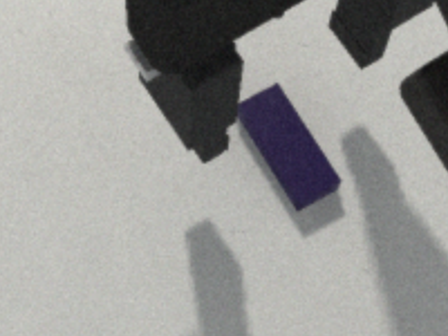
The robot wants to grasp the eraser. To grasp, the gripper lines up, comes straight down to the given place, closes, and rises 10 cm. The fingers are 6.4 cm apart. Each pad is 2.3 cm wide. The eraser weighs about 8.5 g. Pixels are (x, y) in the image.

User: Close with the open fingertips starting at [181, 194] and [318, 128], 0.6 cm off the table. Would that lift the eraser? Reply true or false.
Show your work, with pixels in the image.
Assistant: Way in: clear.
The fingers overlap it by 0.5 cm from their tips.
Width at the pads: 1.9 cm
Once gripped, the pads press on it head-on.
Weight: about 8.5 g
Center of mass: [287, 146], 0.1 cm horizontally from the middle of where it's gripped
The pads can hold that.
Answer: true
